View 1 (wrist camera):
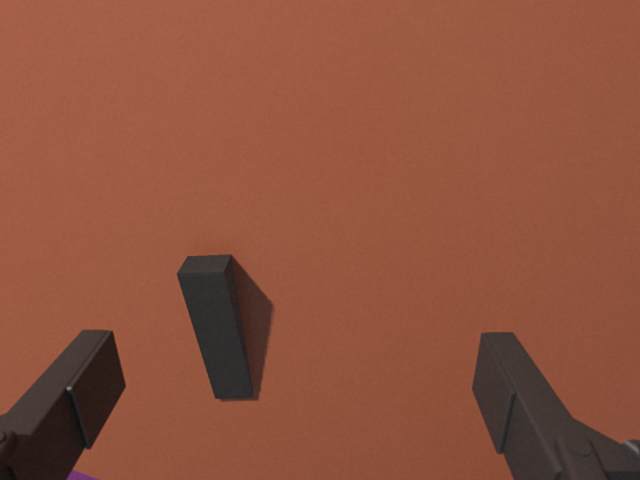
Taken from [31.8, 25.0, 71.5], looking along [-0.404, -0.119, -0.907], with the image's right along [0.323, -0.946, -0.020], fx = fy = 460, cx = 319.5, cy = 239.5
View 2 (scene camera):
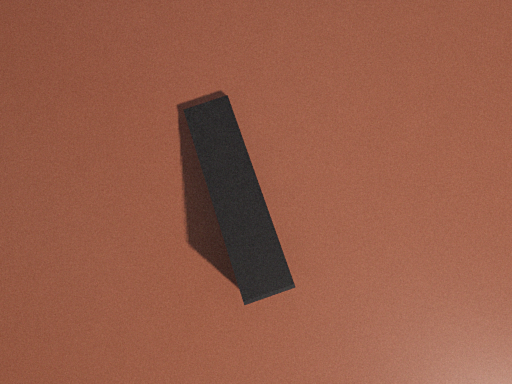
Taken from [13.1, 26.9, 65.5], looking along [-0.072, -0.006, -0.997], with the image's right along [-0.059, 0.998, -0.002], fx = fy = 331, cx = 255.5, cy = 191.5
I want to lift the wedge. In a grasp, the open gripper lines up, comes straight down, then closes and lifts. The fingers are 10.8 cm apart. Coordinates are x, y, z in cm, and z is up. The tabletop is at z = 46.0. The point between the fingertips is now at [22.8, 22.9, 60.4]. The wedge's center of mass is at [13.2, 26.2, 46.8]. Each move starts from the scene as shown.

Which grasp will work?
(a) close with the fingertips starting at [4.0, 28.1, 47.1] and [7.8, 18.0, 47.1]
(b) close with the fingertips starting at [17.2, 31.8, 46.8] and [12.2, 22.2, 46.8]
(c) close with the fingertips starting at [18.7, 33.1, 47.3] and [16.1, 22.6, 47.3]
(b)
